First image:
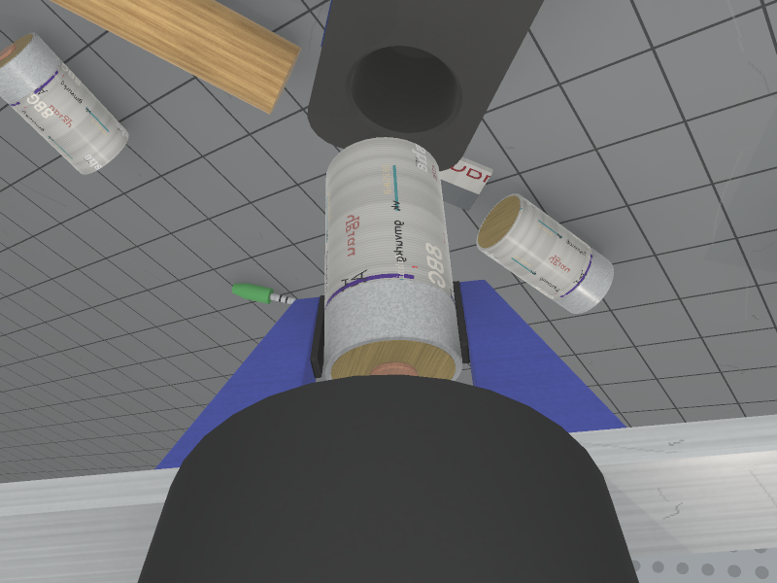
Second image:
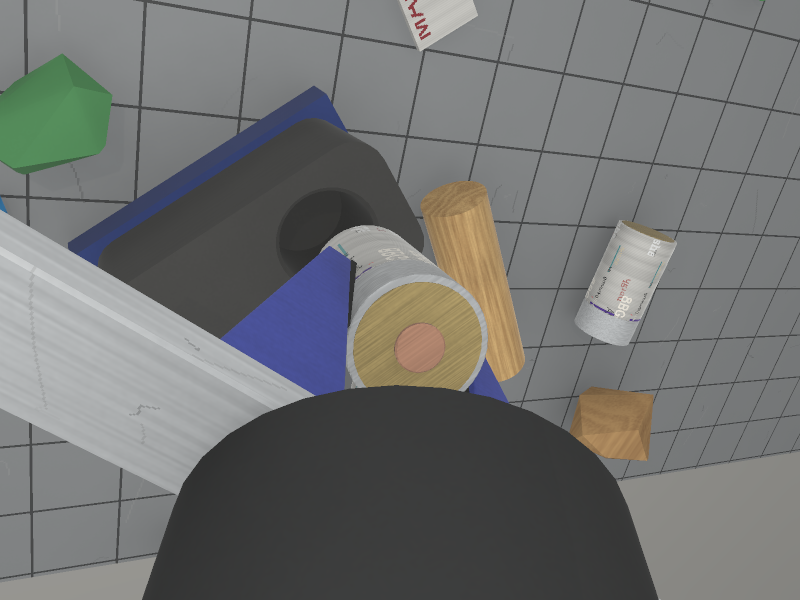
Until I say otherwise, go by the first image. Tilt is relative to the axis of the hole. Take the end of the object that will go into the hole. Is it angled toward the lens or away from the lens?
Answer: Away from the lens
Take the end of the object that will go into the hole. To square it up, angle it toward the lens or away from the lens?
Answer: Toward the lens
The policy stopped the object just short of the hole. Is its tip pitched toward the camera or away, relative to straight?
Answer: Its tip is pitched away from the camera.
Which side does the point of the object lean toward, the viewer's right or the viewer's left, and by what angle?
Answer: The viewer's left, 11°
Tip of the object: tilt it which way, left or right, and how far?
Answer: 11° to the right
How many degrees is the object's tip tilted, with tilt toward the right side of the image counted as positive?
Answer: -11°
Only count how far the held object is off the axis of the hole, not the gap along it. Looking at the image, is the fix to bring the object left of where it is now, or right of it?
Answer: The fix is to bring it right.
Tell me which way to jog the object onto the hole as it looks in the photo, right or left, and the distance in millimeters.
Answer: Right, 0.9 millimeters
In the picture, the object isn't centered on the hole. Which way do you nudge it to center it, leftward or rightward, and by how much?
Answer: Rightward, 0.9 mm
